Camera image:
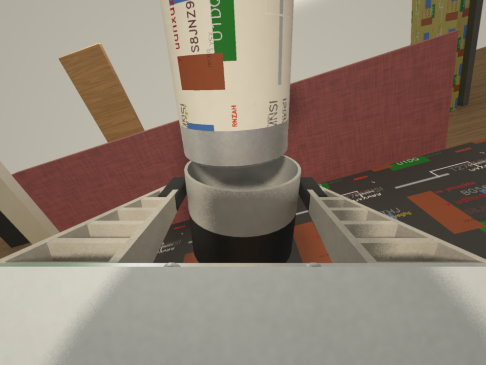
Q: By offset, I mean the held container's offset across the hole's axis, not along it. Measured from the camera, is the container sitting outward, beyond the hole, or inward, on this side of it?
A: Outward

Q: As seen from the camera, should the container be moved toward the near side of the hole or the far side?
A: near

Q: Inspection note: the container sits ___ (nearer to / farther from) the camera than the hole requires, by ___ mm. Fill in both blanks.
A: Farther from, 3 mm

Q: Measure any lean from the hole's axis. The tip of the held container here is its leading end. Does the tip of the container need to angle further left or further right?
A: Further left

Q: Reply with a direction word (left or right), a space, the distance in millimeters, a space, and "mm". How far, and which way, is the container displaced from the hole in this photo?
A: left 4 mm
